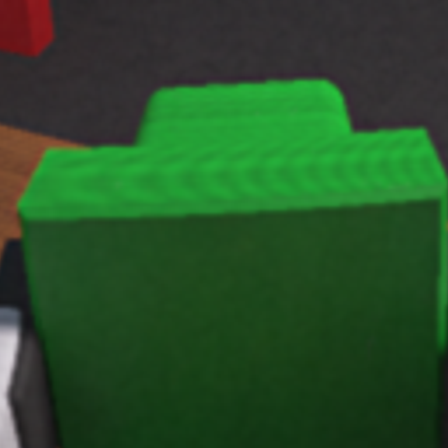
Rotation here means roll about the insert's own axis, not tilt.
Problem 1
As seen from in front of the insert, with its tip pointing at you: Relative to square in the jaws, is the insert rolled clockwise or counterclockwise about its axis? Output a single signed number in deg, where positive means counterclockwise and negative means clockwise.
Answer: -2.6

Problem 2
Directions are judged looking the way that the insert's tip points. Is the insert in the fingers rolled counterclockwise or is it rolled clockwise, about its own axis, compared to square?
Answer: Counterclockwise

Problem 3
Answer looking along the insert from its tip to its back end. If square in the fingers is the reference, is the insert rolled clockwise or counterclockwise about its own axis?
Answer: Clockwise
